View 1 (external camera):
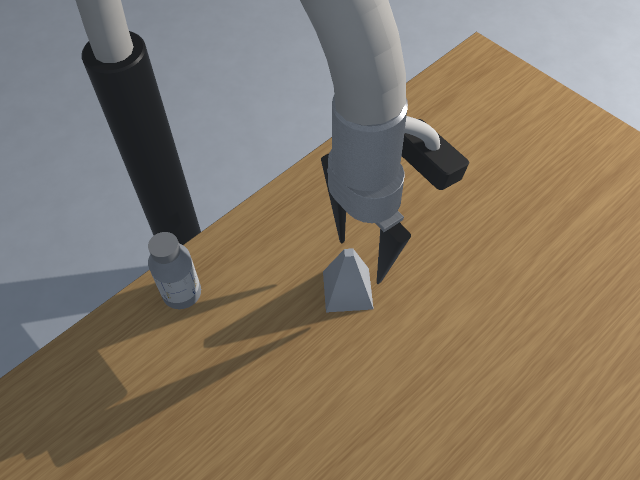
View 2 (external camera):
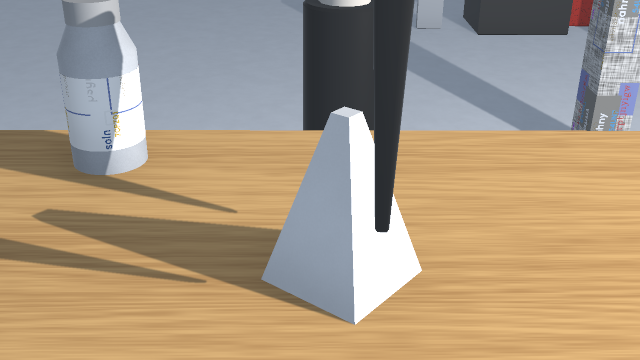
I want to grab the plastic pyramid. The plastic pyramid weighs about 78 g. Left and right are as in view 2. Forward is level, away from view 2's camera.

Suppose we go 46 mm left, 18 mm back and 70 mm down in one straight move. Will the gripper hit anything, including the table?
Yes.
